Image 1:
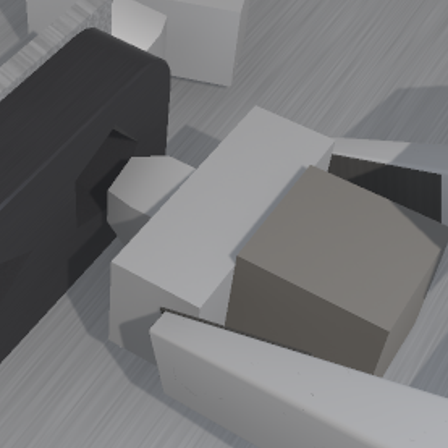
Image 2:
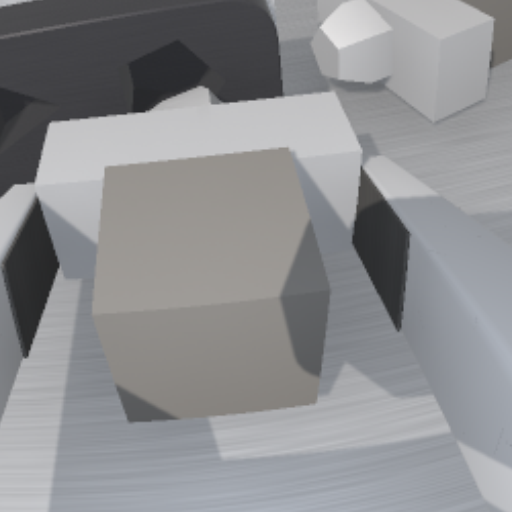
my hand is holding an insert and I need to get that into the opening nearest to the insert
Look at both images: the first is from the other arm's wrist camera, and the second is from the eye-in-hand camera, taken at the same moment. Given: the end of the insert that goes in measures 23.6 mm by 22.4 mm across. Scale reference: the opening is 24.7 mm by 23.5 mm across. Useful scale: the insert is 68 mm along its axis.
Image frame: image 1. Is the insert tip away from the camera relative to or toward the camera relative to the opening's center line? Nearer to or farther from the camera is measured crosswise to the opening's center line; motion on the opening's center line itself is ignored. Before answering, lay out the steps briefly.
Image 1: tip at x=123, y=188, opening at x=104, y=176
Image 2: tip at x=193, y=115, opening at x=169, y=89
Let g be the gap along the axis, d the offset away from image 1's camera, and s the offset downward in image 1
s ≈ 0.5 mm
In image 1 it looks 5.1 mm out along the axis: 0.92 g + 0.4 d = 5.1
In image 2 it looks 5.3 mm across the axis (right is positive): 0.72 d - 0.7 s = 5.3
Solving: g = 2.1 mm, d = 7.8 mm
So: Away
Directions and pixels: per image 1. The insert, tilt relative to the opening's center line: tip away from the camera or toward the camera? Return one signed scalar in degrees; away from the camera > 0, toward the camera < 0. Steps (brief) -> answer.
Tip at x=123, y=188
50 mm back along its center line: x=323, y=287
If it were straight, that would be at x=320, y=293
The difference has a component of 0.2 px toward the camera
At about 0.79 px/mm, that's 0.2 / 0.79 = 0.3 mm
Its tail end leans asin(0.3 / 50) = 0° that way
So: 0
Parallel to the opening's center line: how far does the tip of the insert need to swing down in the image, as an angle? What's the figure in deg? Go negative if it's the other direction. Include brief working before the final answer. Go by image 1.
Tip at x=123, y=188
50 mm back along its center line: x=323, y=287
If it were straight, that would be at x=320, y=293
The difference has a component of 6.3 px up in the image
At about 4.81 px/mm, that's 6.3 / 4.81 = 1.3 mm
Its tail end leans asin(1.3 / 50) = 1° that way, so its tip points down in the image
So: -1
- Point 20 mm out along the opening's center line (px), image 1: x=181, y=216
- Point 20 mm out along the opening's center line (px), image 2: x=170, y=142
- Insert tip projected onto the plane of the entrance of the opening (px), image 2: x=192, y=110
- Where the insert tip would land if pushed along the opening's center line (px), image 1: x=116, y=184
